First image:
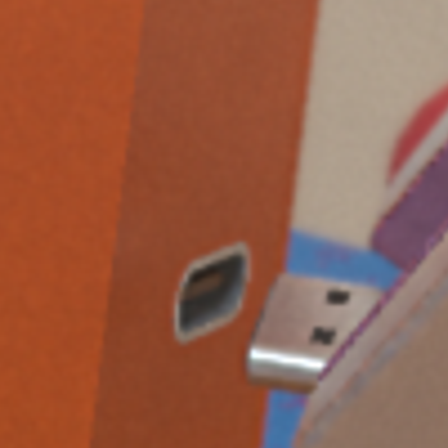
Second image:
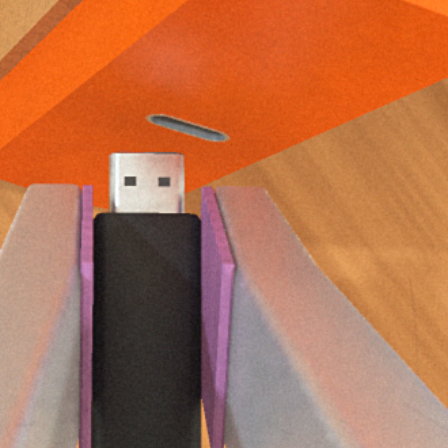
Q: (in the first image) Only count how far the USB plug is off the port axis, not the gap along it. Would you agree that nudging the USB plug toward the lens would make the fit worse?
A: Yes
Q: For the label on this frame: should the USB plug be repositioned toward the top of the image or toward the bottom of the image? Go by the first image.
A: Top
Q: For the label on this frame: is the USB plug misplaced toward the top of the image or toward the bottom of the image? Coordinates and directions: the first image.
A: Bottom
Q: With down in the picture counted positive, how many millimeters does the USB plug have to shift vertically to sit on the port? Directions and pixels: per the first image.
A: -1 mm
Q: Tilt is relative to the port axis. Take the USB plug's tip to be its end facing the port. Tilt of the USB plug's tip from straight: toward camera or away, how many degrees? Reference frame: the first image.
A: Toward, 10°
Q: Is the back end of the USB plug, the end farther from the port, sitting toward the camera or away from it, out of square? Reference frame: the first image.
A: Away from it
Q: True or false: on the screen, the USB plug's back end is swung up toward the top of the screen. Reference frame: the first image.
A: True
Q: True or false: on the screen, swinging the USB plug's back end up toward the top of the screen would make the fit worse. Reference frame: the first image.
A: True
